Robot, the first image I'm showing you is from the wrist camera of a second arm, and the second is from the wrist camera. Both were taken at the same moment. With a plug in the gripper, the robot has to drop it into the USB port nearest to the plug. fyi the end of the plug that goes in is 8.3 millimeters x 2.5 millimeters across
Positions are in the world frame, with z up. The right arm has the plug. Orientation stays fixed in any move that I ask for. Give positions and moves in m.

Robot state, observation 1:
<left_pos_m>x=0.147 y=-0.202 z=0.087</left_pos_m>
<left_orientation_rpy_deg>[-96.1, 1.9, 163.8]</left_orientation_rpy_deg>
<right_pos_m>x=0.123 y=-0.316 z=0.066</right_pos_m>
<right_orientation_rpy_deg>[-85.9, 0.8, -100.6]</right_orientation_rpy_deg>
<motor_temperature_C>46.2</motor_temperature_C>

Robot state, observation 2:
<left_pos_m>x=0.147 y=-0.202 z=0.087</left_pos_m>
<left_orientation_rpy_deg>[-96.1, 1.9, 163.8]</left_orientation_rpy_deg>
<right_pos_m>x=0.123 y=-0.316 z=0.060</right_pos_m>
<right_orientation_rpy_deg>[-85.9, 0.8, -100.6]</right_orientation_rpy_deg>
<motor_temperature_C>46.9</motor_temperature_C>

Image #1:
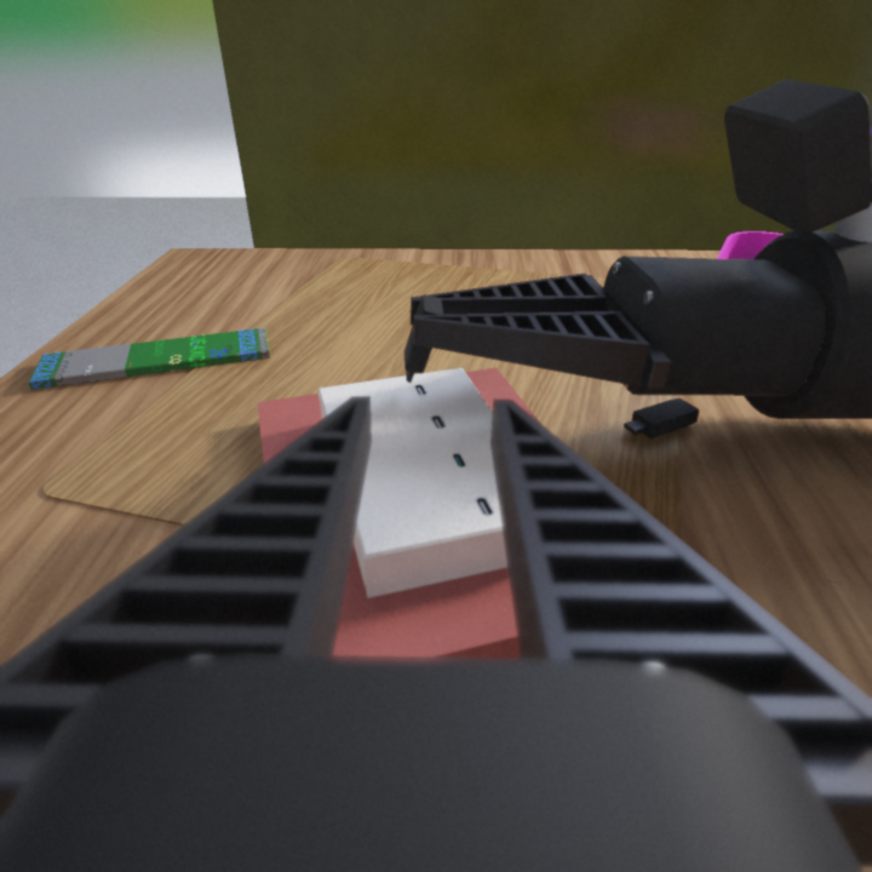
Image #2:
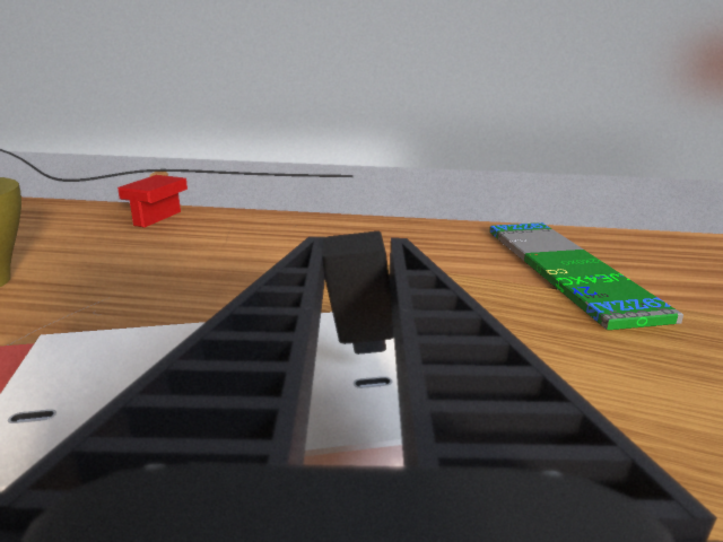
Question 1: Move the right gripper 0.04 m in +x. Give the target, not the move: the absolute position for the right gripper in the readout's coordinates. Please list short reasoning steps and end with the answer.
Now at x=0.123 y=-0.316 z=0.060
Move by x=0.040 y=0.000 z=0.000
x: 0.123 + 0.040 = 0.163
y: -0.316 + 0.000 = -0.316
z: 0.060 + 0.000 = 0.060
Final answer: x=0.163 y=-0.316 z=0.060
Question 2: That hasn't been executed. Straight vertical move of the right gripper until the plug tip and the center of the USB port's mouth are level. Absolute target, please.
x=0.123 y=-0.316 z=0.054
